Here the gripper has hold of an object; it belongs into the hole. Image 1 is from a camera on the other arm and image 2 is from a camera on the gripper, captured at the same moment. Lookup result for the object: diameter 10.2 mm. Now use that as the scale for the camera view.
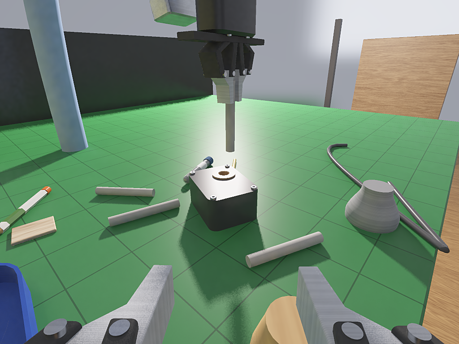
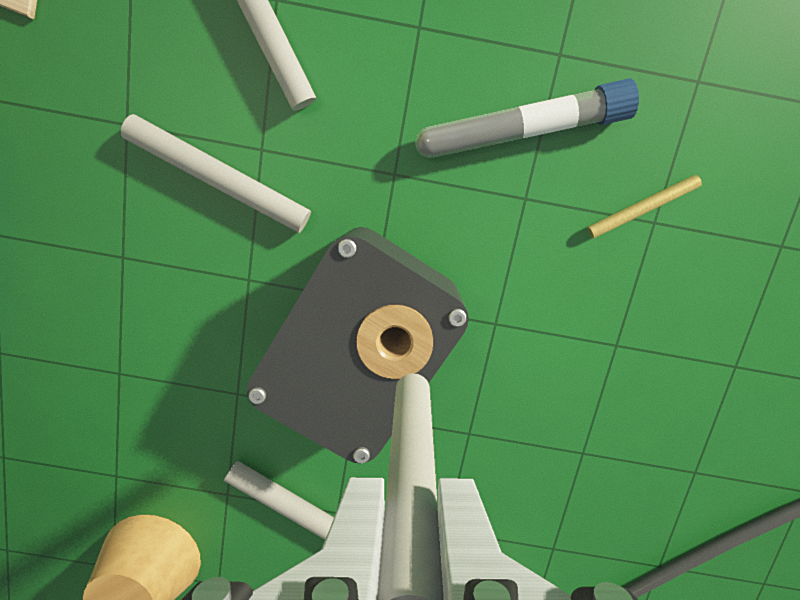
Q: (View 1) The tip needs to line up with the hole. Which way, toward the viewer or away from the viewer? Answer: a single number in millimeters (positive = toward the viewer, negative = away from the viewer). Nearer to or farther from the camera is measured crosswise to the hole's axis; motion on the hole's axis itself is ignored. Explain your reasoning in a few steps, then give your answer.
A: View 1: tip at [230, 150], hole at [223, 173]
View 2: tip at [412, 389], hole at [394, 343]
Let g be the gap along the axis, d the offset away from view 1's camera, and s the offset to the right in view 1
s ≈ 8.0 mm
In view 1 it looks 25.3 mm out along the axis: 0.91 g + 0.42 d - 0.01 s = 25.3
In view 2 it looks 6.9 mm across the axis (right is positive): 0.78 d + 0.63 s = 6.9
Solving: g = 26.8 mm, d = 2.4 mm
=> +2.4

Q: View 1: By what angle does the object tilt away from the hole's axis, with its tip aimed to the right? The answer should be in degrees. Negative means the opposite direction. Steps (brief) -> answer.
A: Tip at [230, 150]
50 mm back along its center line: [230, 106]
If it were straight, that would be at [229, 106]
The difference has a component of 0.7 px to the right
At about 0.95 px/mm, that's 0.7 / 0.95 = 0.7 mm
Its rear end leans asin(0.7 / 50) = 1° that way, so its tip points to the left
=> -1
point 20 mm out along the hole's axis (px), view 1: [223, 157]
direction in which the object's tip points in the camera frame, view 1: [0.00, 0.91, 0.42]
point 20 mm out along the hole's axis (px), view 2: [392, 364]
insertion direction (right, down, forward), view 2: [0.02, -0.24, 0.97]
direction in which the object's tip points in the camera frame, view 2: [0.02, -0.26, 0.96]
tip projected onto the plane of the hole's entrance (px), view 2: [412, 357]
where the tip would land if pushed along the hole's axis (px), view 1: [230, 172]

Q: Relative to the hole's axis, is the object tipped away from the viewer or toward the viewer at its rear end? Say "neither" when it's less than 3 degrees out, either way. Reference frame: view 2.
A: neither

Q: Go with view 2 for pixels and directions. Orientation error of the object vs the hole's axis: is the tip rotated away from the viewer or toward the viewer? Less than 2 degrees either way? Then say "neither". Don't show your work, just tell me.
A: neither
